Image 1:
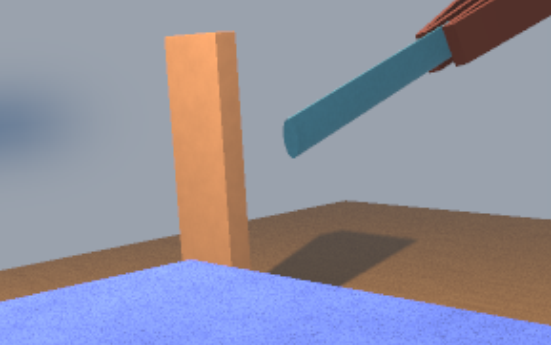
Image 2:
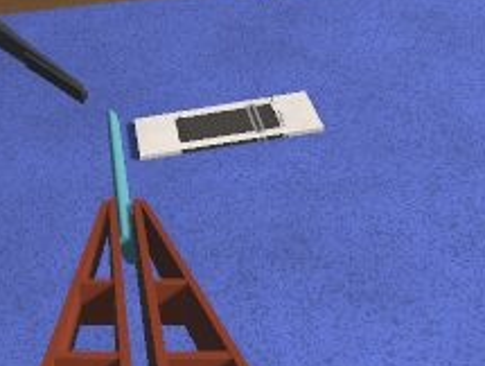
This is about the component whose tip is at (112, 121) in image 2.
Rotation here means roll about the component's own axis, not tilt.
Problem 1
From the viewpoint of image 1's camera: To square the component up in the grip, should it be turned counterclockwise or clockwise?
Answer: Counterclockwise
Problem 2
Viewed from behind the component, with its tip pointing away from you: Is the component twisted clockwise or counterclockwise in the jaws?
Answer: Counterclockwise
